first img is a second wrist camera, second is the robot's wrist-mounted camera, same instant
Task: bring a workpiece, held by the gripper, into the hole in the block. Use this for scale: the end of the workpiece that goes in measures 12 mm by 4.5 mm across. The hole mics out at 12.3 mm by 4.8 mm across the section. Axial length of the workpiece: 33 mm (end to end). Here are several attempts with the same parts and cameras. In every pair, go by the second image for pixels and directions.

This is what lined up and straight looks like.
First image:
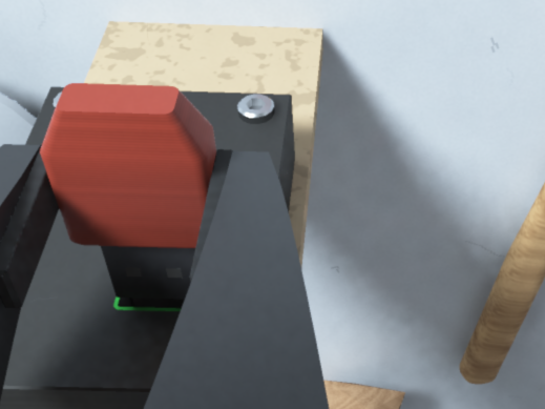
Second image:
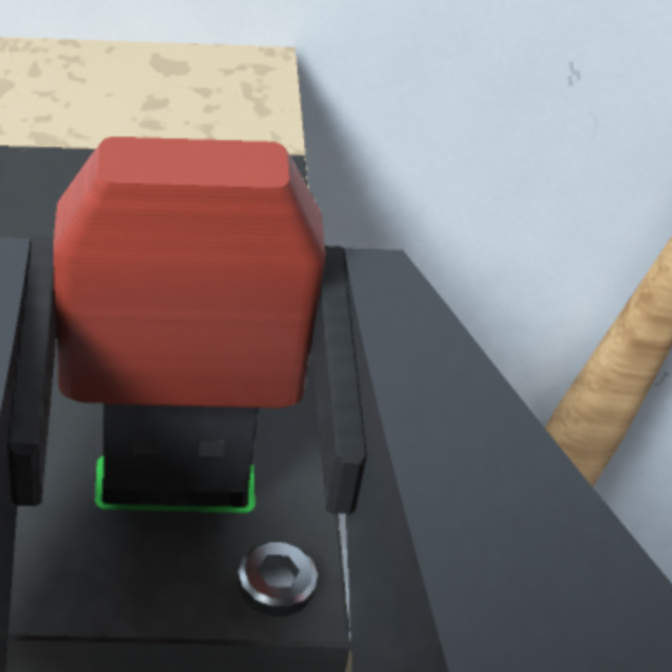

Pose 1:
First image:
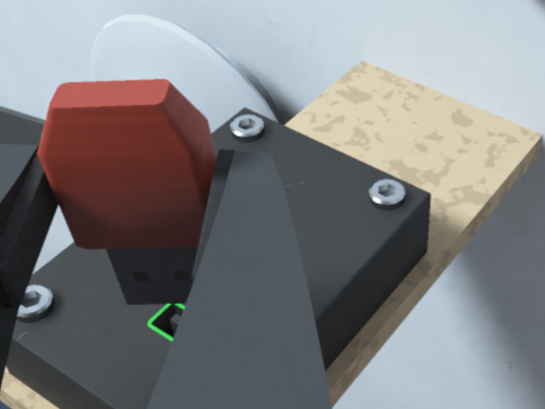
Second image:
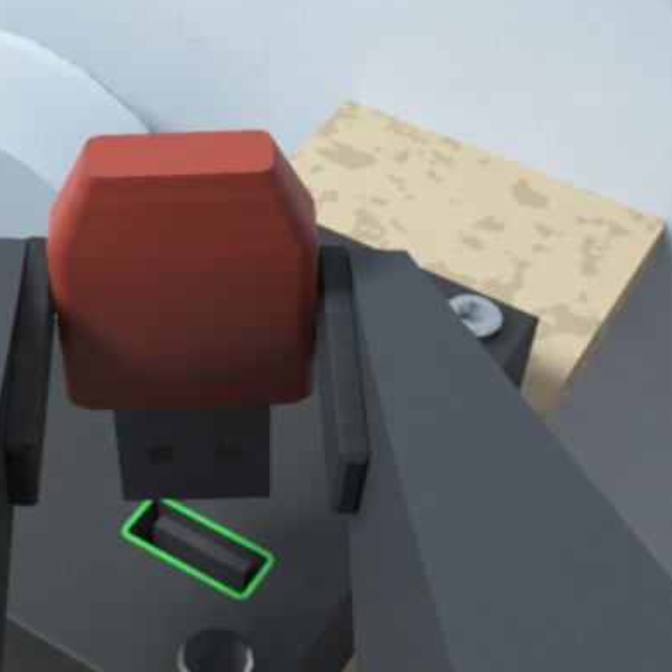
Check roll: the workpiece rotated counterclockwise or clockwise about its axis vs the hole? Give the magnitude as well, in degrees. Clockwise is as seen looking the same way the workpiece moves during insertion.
33 deg counterclockwise
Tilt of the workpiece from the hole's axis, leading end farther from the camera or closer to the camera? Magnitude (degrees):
2 deg closer
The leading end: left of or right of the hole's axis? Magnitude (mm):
0.3 mm left
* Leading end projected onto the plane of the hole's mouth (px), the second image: (193, 563)

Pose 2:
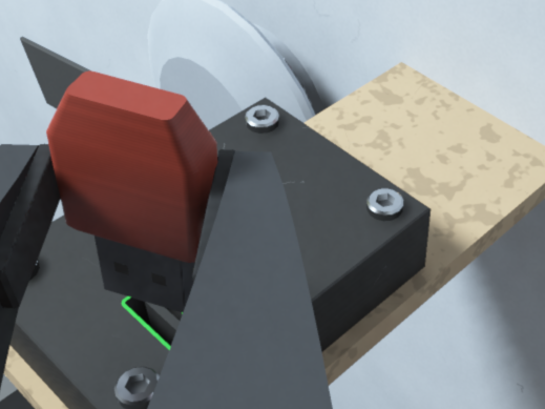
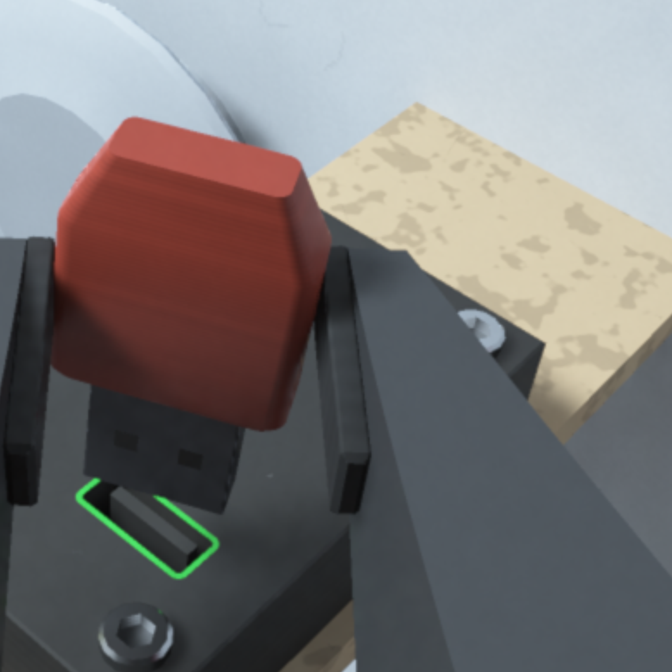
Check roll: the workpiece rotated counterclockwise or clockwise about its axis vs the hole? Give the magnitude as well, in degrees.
27 deg counterclockwise
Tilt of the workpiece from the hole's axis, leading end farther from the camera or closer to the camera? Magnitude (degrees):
3 deg closer
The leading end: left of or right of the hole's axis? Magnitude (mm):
1.0 mm right
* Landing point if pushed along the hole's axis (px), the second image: (156, 552)

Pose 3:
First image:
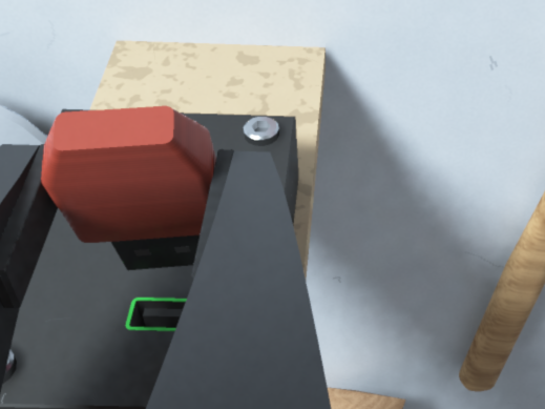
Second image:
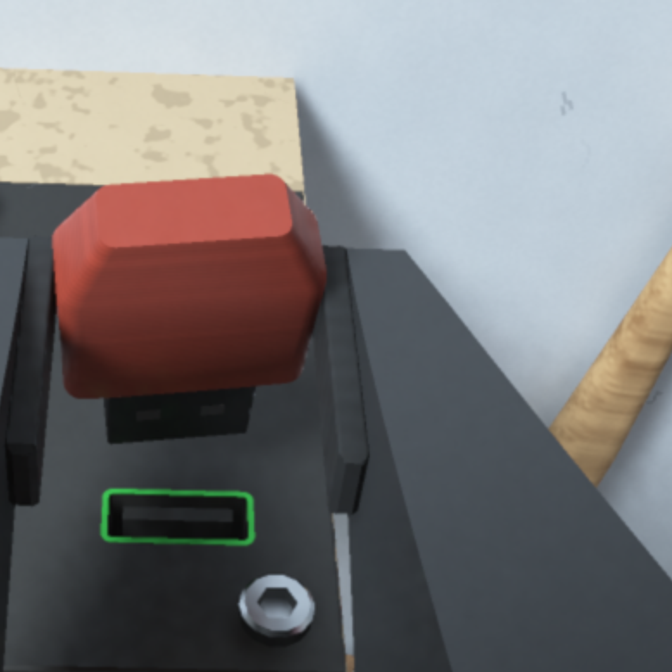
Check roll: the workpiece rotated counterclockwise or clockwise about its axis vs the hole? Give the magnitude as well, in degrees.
7 deg counterclockwise
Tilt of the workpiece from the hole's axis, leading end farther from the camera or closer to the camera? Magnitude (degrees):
17 deg farther
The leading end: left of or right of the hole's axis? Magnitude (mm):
0.8 mm left
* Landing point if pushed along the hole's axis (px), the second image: (172, 469)
